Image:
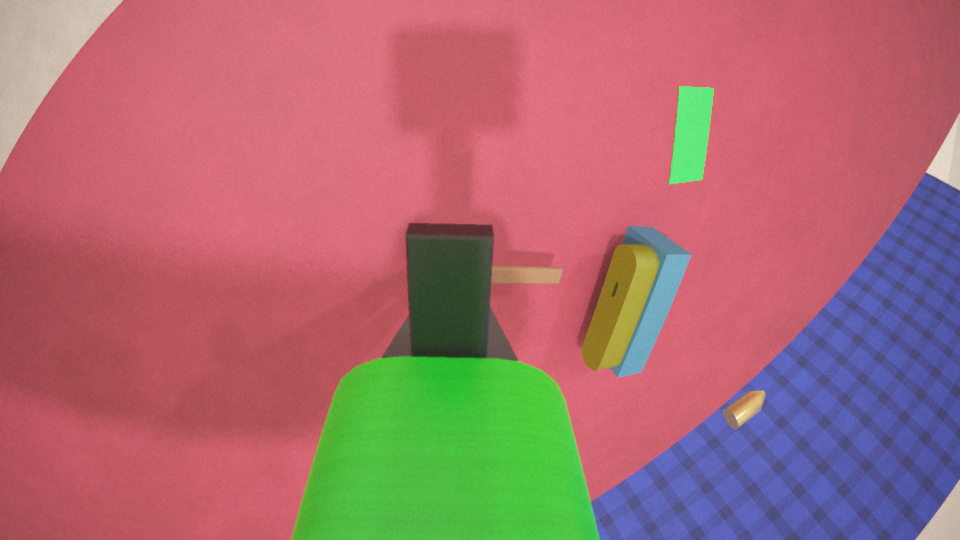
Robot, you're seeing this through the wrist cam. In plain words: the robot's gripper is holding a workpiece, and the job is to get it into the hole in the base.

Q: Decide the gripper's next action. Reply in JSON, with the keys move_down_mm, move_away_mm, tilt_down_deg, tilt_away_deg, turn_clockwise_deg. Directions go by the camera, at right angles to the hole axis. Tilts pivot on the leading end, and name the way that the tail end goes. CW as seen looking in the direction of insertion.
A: {"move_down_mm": 7.9, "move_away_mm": 4.7, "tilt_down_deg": 2, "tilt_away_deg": 7, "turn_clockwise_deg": 3}
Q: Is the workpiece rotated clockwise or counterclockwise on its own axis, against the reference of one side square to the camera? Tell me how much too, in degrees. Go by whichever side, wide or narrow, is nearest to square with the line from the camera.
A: clockwise, 26°
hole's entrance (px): (614,288)
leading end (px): (558,275)
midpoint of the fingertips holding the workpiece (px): (455,267)
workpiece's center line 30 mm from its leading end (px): (504,274)
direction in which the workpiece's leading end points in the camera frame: [0.89, 0.02, 0.46]
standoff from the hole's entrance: 37.1 mm
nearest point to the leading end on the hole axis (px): (554,292)
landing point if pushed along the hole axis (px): (619,273)
